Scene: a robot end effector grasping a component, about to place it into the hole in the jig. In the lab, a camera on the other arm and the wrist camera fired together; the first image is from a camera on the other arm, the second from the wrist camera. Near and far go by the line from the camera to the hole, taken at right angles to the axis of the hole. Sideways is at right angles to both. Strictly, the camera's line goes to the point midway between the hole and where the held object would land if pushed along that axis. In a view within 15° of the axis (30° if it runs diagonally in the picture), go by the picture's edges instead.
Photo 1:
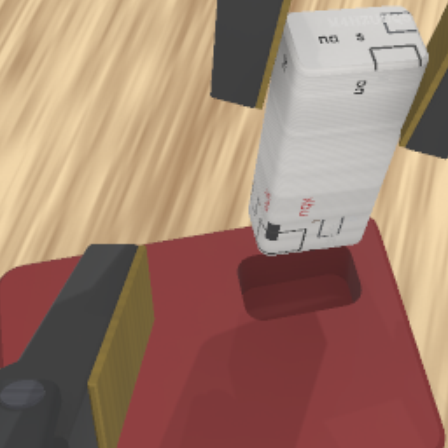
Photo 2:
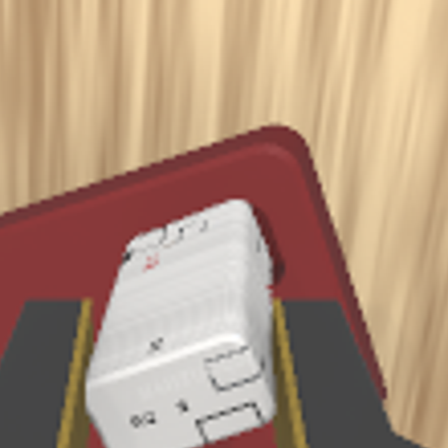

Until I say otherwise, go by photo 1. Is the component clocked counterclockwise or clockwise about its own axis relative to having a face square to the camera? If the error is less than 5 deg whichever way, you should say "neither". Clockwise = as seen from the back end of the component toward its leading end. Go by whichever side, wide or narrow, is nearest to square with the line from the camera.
counterclockwise
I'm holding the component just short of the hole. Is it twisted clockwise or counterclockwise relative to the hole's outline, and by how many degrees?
Counterclockwise, 2 degrees.
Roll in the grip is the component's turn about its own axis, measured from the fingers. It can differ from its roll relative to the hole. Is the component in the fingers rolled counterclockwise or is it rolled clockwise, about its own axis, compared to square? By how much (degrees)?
23 deg counterclockwise
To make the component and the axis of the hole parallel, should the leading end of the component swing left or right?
right
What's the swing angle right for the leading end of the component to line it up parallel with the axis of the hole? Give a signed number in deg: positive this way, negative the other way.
8
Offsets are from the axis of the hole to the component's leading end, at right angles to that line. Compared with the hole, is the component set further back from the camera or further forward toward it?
Further back
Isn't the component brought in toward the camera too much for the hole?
No
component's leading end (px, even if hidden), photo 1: (304, 224)
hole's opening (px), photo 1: (299, 280)
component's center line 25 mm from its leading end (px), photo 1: (326, 145)
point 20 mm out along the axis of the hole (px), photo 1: (300, 224)
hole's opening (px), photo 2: (210, 260)
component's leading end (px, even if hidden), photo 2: (198, 253)
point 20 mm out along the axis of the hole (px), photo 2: (187, 305)
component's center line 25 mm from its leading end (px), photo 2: (189, 315)
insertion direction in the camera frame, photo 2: [0.22, -0.45, 0.87]
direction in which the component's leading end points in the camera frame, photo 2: [0.08, -0.45, 0.89]
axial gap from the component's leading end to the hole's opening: 12 mm
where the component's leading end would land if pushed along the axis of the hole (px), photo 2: (211, 229)
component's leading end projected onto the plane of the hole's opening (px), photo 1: (303, 257)
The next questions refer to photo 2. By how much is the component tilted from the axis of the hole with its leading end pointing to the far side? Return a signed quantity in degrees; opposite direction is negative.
3
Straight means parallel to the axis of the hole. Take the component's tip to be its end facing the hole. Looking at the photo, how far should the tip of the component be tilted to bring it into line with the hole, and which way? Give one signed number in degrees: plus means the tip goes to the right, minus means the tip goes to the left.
7°
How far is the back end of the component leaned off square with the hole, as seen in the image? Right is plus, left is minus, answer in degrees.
7°
